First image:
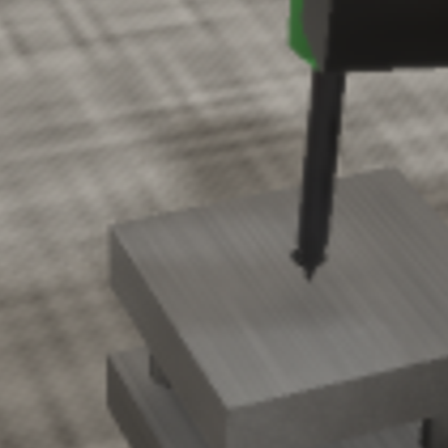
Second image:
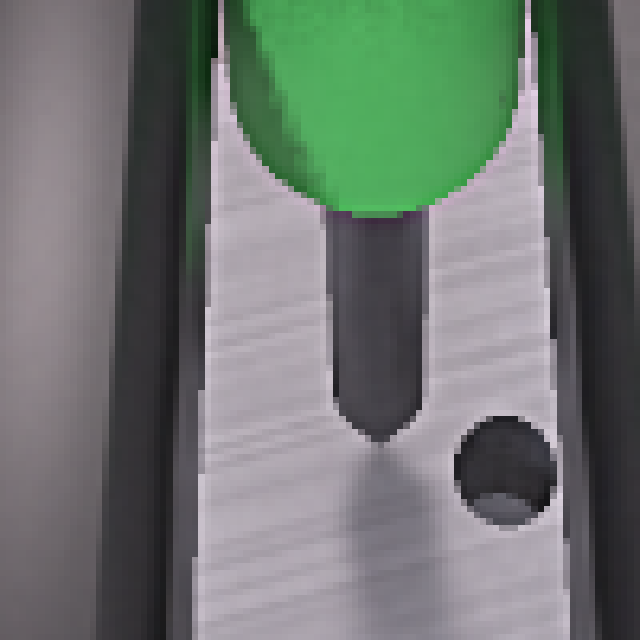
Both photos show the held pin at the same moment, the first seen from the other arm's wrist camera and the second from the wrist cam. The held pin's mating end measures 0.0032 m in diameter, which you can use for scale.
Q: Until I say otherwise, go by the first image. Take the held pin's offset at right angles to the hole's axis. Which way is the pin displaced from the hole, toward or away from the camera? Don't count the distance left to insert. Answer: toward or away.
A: toward

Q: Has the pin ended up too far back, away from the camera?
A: No

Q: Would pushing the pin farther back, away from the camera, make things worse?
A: No
